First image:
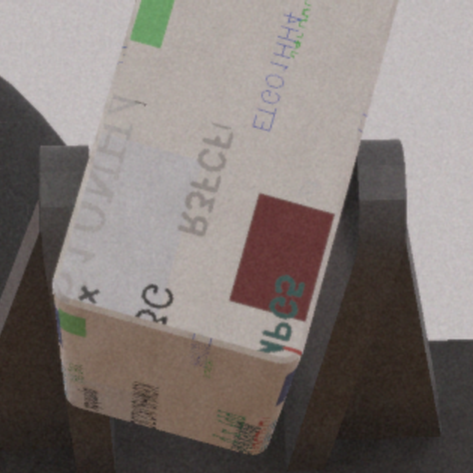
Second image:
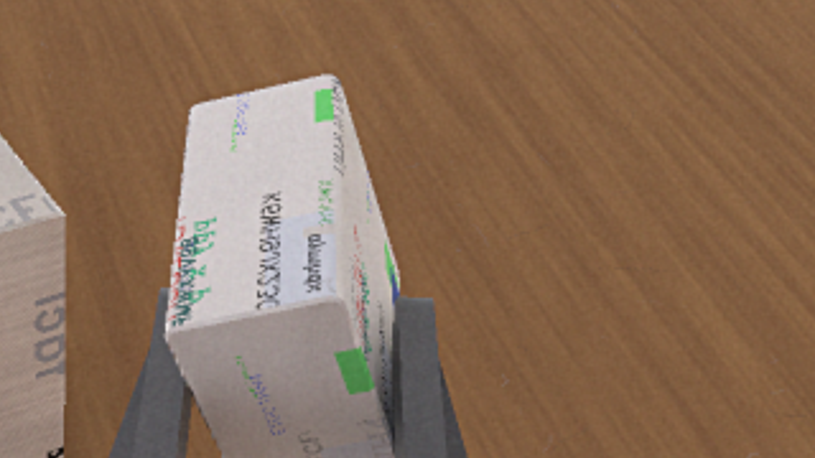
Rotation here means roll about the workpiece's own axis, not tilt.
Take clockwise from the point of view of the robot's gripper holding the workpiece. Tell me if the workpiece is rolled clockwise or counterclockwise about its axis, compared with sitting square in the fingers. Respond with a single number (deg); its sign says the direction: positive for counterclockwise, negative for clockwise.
+17

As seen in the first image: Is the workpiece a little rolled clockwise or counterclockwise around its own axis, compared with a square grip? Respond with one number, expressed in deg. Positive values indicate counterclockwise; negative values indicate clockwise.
-17

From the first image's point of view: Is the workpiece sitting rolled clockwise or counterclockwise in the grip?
Clockwise

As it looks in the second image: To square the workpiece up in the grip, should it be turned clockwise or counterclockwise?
Clockwise
